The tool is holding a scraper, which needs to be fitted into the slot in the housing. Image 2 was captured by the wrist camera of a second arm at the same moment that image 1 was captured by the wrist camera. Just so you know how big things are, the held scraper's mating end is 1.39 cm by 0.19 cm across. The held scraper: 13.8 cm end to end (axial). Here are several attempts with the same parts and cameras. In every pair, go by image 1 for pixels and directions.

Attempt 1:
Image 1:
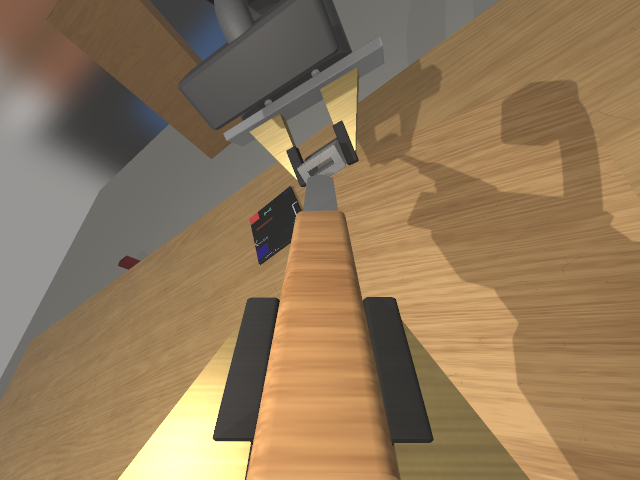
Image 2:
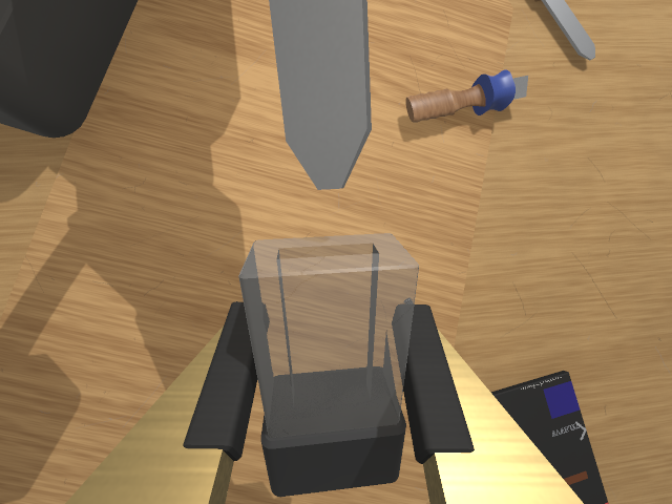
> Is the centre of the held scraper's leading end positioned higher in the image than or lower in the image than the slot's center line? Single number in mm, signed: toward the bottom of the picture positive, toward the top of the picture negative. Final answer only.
2.9

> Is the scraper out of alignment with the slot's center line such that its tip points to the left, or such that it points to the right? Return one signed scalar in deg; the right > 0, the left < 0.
-7

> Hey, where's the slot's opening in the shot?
x=321, y=167

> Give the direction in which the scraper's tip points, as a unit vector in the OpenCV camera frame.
[0.01, -0.51, 0.86]

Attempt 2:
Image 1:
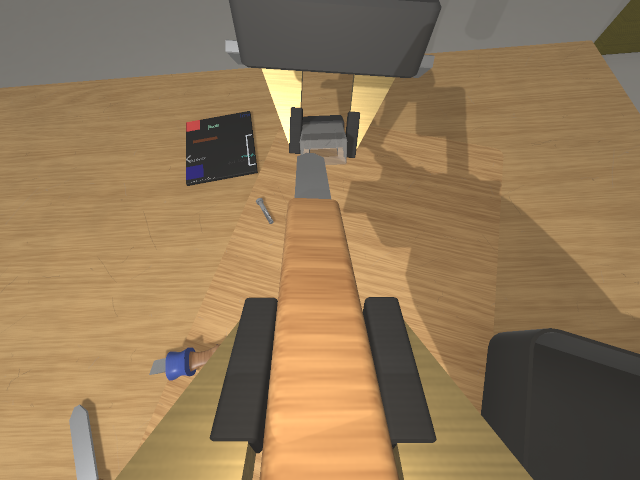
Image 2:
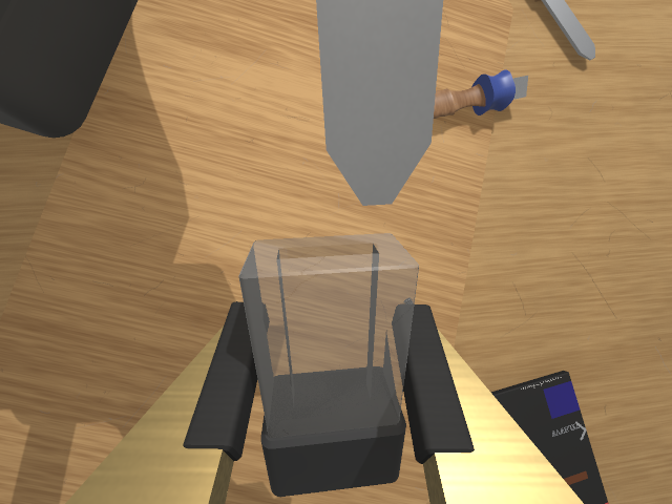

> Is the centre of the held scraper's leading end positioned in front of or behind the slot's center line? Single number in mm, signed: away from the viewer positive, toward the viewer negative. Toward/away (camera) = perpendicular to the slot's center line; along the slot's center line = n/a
-2.2

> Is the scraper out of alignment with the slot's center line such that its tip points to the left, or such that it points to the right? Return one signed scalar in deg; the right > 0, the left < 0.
-2

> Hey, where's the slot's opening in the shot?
x=323, y=153

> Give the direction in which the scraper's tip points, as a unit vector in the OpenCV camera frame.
[-0.04, -0.61, 0.79]
